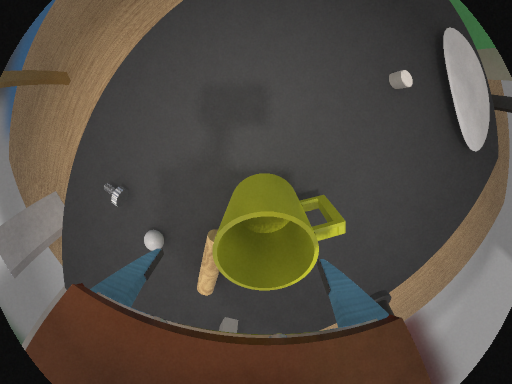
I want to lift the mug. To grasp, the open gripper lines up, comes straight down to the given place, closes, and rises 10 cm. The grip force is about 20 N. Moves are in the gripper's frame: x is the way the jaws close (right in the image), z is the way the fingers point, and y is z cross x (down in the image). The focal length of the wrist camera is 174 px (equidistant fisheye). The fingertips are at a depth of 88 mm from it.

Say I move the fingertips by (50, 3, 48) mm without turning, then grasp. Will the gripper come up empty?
No

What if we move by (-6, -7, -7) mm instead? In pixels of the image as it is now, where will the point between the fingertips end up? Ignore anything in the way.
(223, 258)

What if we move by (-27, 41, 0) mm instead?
(201, 296)
